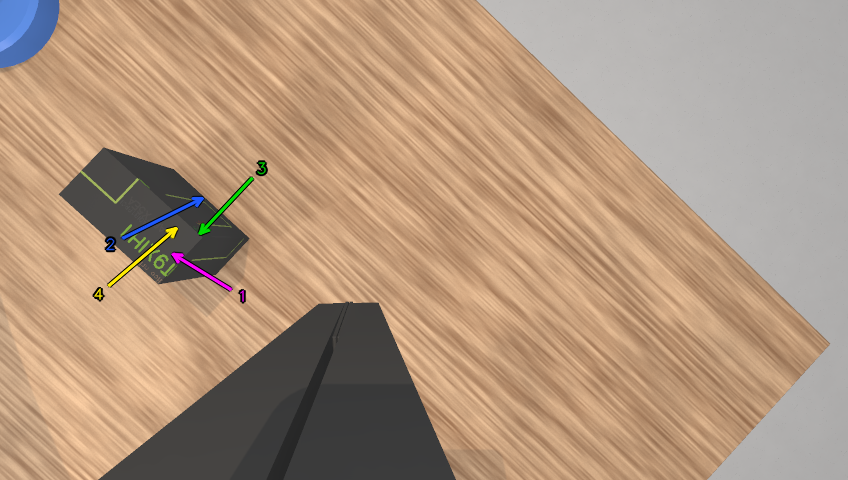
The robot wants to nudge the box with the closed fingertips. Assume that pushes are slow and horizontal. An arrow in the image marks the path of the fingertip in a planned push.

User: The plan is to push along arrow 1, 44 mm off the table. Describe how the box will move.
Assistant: It slides, and turns clockwise by about 15° (seen from above).

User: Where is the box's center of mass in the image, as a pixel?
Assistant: [167, 219]
